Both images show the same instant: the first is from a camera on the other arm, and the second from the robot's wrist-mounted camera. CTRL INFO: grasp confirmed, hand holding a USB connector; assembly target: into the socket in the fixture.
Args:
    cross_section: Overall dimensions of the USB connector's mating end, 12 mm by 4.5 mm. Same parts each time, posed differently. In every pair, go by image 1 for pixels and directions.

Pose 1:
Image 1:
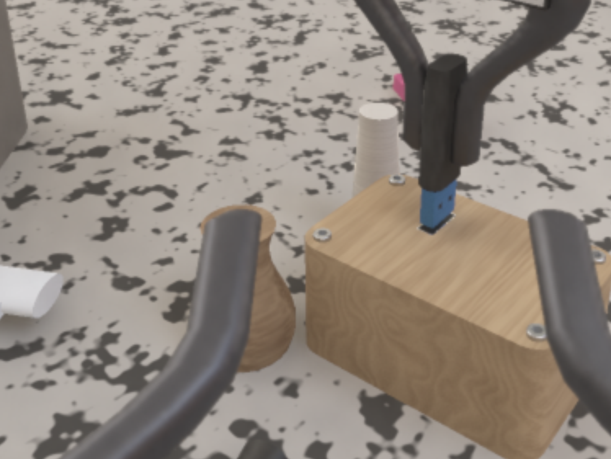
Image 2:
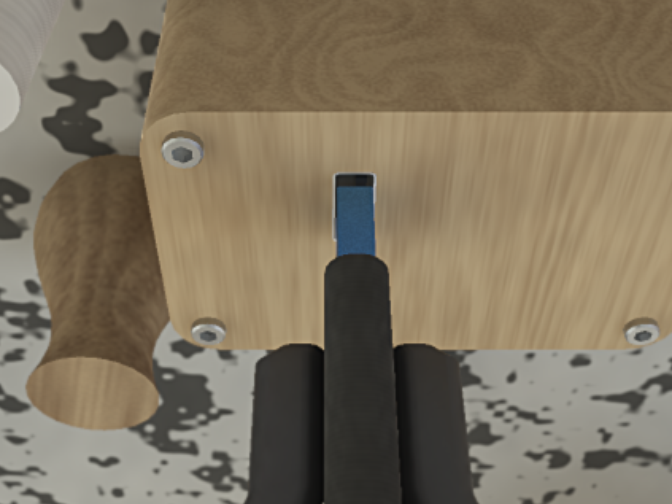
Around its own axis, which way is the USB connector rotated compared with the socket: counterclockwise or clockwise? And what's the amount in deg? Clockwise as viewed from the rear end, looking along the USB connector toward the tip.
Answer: 0 deg
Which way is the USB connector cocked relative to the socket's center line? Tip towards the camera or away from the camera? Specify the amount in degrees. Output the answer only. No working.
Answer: 0 deg
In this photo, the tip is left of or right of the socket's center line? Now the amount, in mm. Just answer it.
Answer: 0 mm
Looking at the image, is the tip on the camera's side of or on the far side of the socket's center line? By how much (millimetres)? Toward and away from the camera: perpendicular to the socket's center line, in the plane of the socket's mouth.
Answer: 0 mm
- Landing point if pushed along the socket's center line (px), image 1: x=436, y=221
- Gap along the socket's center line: 2 mm

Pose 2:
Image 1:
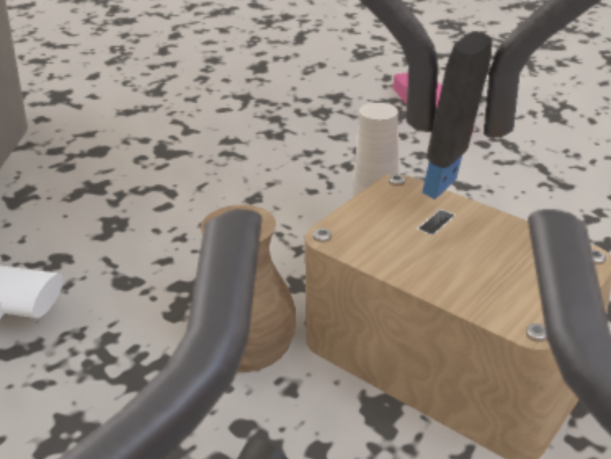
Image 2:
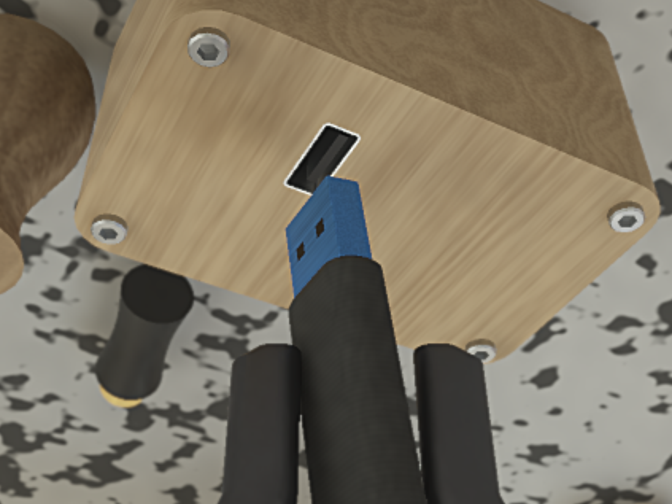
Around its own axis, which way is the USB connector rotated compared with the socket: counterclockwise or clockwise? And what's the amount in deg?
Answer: Counterclockwise, 1 deg
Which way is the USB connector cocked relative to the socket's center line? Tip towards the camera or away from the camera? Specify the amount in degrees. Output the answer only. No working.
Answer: Away, 9 deg
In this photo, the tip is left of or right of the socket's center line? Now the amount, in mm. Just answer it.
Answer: 0 mm
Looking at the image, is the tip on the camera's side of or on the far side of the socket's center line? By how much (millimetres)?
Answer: Far side, 2 mm
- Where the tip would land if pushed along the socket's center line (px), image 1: x=437, y=217
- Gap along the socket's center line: 10 mm

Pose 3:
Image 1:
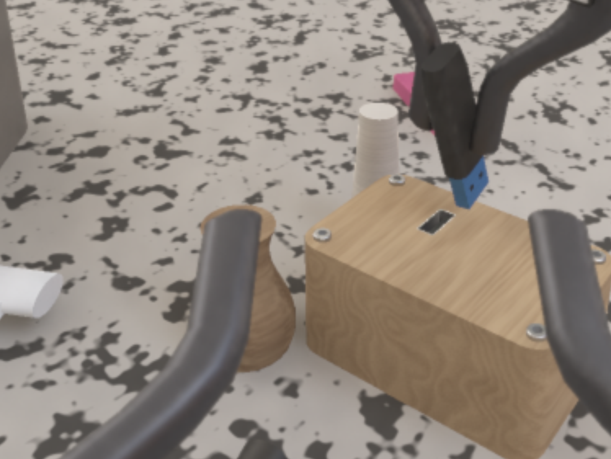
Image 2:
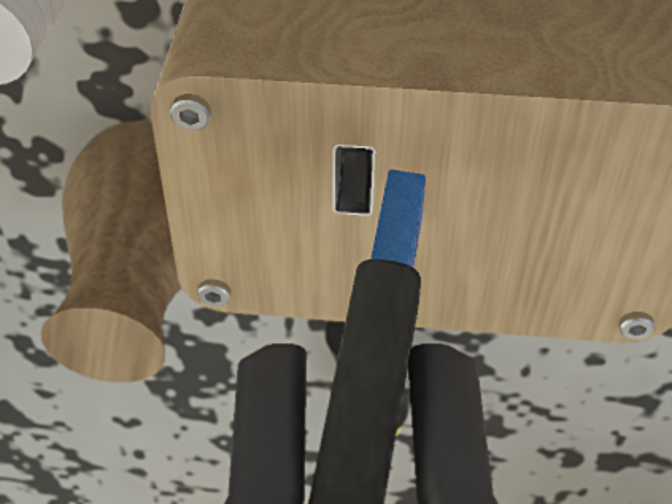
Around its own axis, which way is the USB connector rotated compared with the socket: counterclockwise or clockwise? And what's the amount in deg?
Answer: 0 deg
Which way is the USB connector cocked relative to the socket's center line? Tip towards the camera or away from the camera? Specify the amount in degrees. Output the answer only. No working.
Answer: Away, 13 deg
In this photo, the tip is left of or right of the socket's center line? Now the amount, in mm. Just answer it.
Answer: Right, 9 mm
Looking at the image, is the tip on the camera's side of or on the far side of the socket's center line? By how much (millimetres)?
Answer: Far side, 3 mm
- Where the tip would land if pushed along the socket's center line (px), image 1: x=470, y=219
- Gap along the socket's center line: 8 mm

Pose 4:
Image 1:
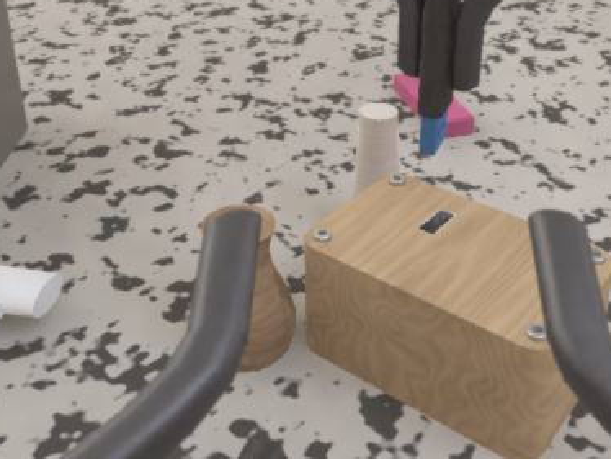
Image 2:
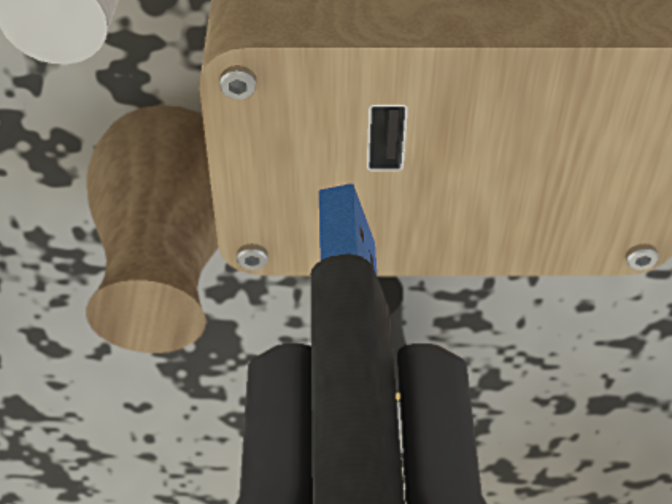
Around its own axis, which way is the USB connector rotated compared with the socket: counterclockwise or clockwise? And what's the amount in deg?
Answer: Counterclockwise, 15 deg
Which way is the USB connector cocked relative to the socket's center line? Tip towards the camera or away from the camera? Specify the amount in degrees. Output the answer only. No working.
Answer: Away, 1 deg
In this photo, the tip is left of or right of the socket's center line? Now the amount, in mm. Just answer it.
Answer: Left, 3 mm
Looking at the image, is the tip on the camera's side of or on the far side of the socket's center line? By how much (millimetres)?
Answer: Far side, 8 mm
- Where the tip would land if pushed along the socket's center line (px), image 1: x=428, y=206
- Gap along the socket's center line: 20 mm

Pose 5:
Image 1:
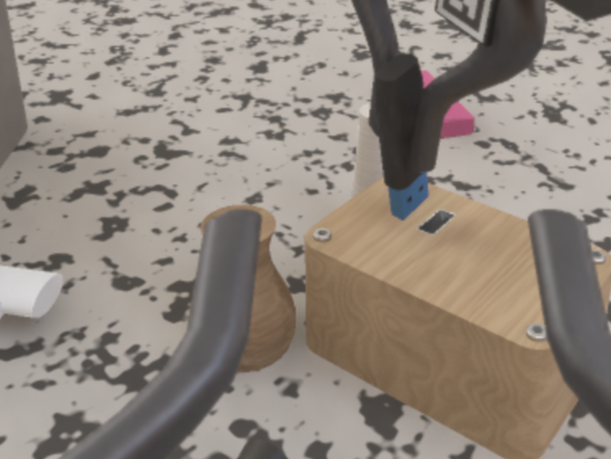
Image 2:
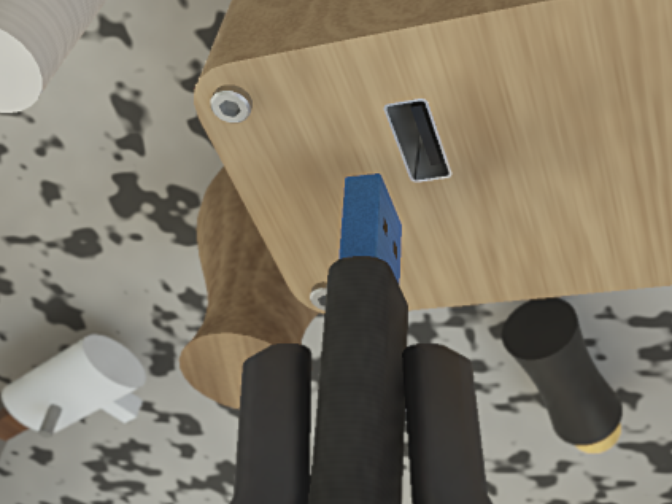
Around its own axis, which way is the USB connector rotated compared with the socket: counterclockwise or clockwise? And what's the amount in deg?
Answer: Clockwise, 5 deg
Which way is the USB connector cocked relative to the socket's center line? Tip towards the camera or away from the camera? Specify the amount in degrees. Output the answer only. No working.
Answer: Away, 12 deg
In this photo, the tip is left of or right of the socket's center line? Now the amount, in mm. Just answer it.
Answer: Left, 8 mm
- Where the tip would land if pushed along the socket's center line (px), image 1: x=409, y=220
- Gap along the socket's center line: 5 mm
